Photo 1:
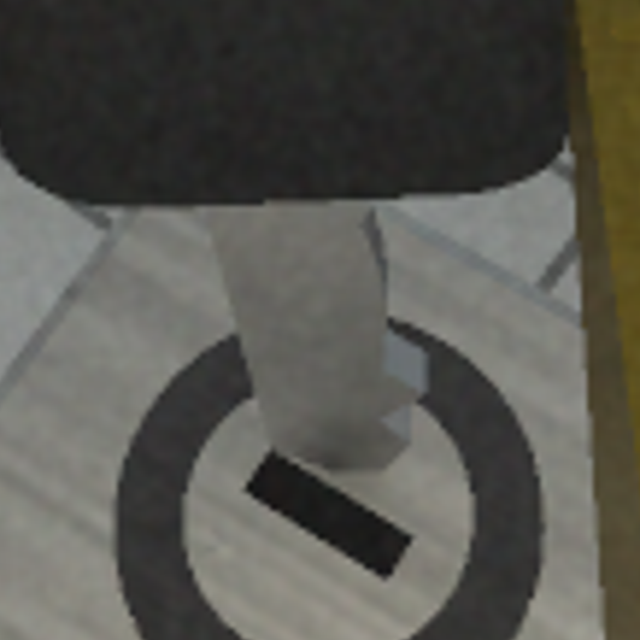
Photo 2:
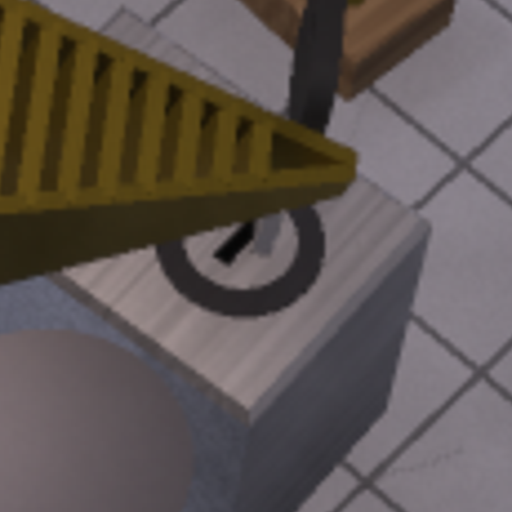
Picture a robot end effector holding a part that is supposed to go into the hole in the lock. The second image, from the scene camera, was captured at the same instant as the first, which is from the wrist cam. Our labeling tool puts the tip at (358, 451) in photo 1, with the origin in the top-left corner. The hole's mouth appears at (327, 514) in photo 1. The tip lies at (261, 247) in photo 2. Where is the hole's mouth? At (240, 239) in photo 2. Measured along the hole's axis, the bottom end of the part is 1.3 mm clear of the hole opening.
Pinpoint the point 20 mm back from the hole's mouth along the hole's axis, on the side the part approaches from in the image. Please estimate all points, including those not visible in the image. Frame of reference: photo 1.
(306, 355)

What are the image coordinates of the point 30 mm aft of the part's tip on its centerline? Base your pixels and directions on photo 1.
(290, 128)

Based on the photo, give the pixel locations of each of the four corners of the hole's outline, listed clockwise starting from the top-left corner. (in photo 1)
(270, 448), (414, 537), (387, 582), (242, 491)

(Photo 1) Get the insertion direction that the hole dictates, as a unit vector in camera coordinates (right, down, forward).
[0.04, 0.59, 0.81]

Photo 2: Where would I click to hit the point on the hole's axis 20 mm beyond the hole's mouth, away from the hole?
(254, 153)

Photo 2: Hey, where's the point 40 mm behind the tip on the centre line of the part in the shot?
(318, 56)

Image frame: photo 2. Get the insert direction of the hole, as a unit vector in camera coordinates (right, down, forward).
[-0.05, 0.48, 0.88]

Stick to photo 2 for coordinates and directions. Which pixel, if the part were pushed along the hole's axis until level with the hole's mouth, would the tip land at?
(260, 252)

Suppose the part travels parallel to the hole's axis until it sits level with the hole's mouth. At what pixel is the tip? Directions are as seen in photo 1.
(359, 460)

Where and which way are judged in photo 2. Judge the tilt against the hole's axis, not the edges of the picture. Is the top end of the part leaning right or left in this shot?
Right.

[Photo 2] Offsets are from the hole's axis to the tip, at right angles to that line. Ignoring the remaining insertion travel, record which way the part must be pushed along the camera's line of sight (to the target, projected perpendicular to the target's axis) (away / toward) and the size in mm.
Away, 1.4 mm

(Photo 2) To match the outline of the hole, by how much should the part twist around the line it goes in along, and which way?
Clockwise, 32°.

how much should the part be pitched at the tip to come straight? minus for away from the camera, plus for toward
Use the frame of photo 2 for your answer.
-3°

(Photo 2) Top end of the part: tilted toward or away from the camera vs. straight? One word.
away
